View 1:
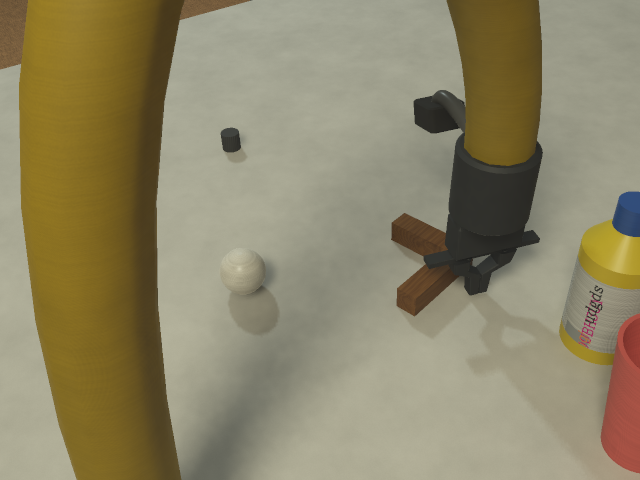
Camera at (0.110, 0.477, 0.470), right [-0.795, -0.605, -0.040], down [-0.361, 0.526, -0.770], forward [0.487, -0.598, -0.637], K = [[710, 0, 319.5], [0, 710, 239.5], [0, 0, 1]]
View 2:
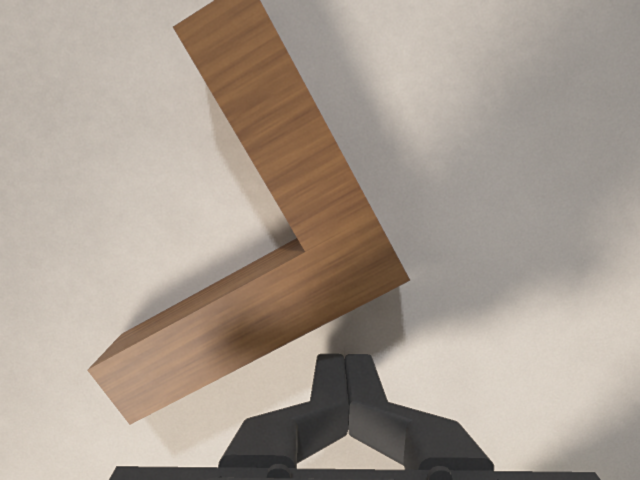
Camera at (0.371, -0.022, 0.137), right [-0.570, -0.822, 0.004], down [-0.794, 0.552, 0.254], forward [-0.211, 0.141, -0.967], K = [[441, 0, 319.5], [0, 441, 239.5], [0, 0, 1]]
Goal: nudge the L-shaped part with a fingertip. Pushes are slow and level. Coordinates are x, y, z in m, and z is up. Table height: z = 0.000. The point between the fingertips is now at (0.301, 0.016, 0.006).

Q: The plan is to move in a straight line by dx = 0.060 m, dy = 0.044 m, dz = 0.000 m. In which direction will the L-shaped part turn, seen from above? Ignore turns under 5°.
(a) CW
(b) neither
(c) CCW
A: a
